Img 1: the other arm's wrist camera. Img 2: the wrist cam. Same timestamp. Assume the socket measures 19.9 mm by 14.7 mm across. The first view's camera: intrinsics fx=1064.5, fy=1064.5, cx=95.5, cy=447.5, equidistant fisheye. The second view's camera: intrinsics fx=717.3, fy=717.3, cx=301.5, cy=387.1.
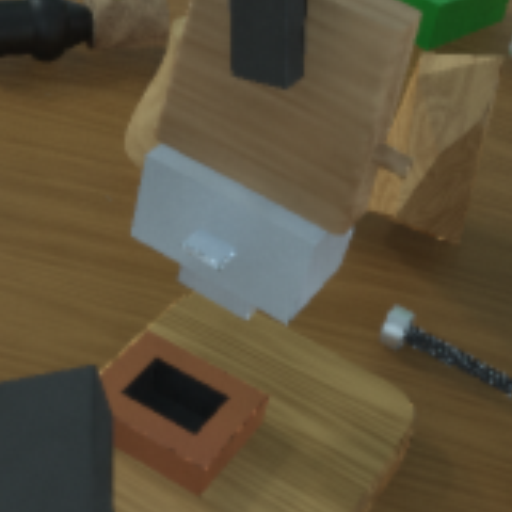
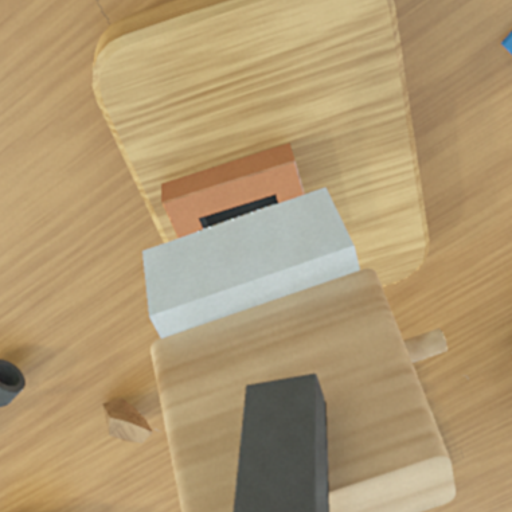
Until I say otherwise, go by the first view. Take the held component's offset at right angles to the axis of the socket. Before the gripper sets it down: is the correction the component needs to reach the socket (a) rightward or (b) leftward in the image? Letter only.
b
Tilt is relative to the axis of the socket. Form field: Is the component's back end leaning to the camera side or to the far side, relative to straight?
The back end leans 2° to the camera side.
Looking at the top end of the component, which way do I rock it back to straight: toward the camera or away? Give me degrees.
Away from the camera, 2°
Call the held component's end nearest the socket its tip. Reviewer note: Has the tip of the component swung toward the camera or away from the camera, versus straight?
The tip has swung 2° away from the camera.
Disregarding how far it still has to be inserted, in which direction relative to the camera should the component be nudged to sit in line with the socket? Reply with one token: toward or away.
toward
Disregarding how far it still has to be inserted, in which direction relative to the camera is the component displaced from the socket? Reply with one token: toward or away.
away
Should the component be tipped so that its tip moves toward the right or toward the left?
Its tip should move toward the right.
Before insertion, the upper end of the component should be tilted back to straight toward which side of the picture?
Left
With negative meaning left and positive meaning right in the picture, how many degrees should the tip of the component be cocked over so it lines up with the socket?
3°
